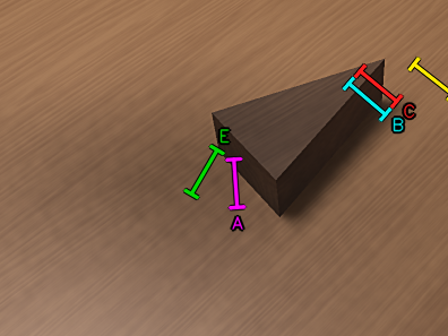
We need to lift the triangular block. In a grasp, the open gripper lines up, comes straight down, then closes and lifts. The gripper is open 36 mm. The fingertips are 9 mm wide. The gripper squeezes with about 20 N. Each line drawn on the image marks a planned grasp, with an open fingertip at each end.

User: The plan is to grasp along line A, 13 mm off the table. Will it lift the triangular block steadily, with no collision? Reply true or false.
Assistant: false
